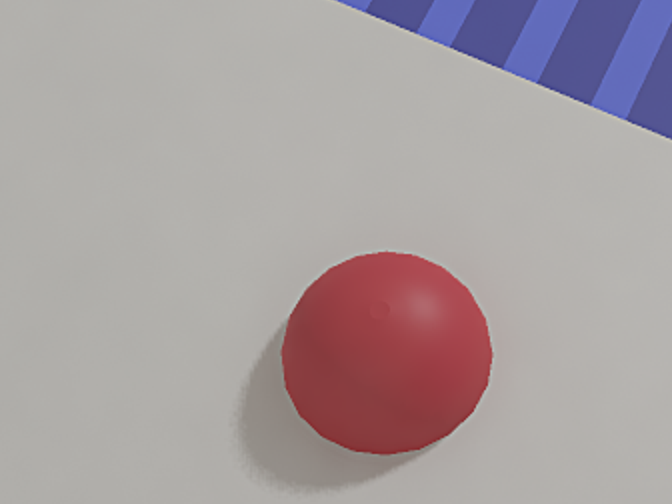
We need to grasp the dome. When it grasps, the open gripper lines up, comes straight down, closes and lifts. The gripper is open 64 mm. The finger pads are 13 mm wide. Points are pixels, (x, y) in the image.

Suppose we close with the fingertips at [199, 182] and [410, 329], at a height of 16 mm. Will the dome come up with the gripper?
No
